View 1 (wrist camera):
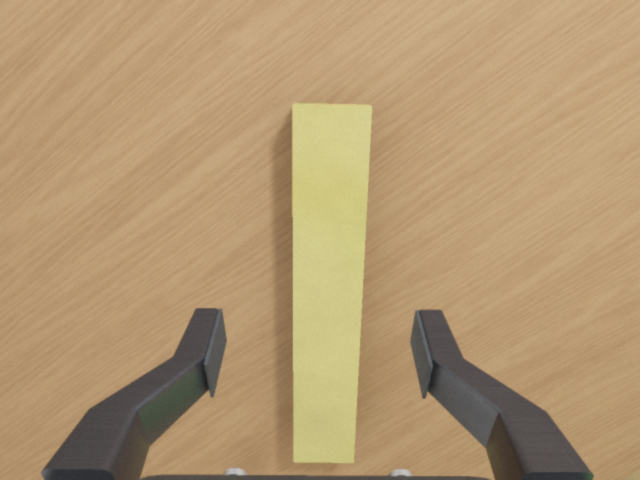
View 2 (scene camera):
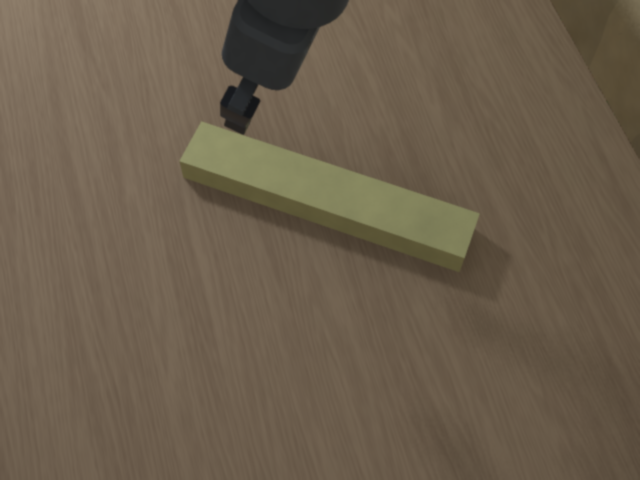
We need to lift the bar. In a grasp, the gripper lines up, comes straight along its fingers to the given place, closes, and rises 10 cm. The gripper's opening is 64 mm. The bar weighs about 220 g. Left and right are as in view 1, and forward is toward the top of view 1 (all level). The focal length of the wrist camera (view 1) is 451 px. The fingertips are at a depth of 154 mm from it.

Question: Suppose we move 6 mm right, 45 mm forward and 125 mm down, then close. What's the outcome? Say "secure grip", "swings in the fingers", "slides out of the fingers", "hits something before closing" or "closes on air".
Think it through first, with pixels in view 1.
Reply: Open fingertips: [273, 146] and [385, 147]
Their height above the table: 11 mm
Way in: clear.
The fingers overlap it by 16 mm from their tips.
Width at the pads: 41 mm
Once gripped, the pads press on it head-on.
Weight: about 220 g
Center of mass: [327, 299]
The pads can hold that.
Answer: secure grip
